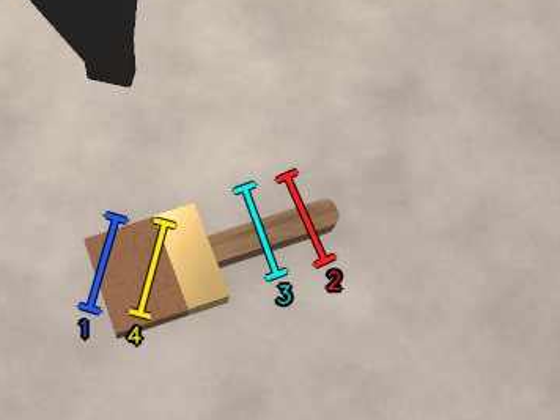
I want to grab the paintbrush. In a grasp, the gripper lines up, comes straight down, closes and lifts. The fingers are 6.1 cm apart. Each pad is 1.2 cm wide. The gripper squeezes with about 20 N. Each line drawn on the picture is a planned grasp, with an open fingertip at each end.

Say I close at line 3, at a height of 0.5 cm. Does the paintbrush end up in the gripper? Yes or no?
Yes
